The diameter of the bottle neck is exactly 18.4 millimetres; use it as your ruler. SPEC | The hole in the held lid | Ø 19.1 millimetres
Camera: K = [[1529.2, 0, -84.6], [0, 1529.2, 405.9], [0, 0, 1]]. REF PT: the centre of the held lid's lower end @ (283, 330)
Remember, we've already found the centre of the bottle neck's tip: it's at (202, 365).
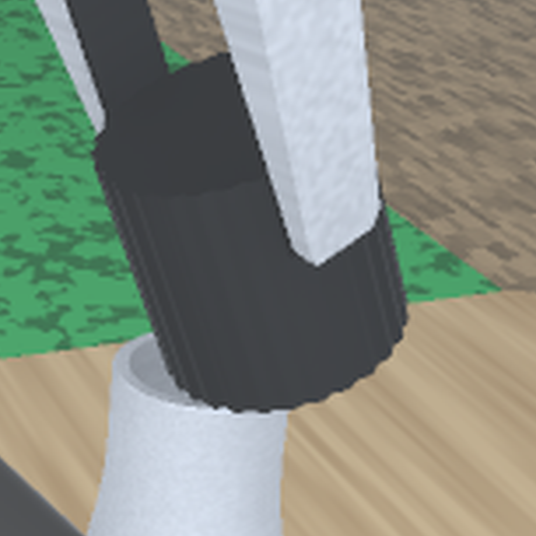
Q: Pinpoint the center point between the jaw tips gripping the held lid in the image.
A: (236, 194)
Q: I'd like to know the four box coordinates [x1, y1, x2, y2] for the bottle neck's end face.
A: [112, 326, 292, 409]
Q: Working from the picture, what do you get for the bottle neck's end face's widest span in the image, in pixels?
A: 180 px
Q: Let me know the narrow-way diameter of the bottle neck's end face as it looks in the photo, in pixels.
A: 82 px
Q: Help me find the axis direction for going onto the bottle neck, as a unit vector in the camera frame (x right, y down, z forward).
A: [0.01, 0.87, 0.49]
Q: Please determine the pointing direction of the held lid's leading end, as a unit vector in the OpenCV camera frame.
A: [0.36, 0.73, 0.58]
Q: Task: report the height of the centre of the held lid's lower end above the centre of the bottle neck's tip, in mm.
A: 6.5 mm
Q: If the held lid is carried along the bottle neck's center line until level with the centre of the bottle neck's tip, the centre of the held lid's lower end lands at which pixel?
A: (276, 388)
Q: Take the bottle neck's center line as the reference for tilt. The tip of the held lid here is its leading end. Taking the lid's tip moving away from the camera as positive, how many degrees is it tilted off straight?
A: 13°
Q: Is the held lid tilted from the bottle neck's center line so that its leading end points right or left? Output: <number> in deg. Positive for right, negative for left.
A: +18
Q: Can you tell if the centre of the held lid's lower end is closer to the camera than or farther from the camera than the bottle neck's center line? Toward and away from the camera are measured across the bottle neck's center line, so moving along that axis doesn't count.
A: Closer
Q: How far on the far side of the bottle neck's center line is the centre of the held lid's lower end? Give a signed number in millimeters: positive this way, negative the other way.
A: -3.3
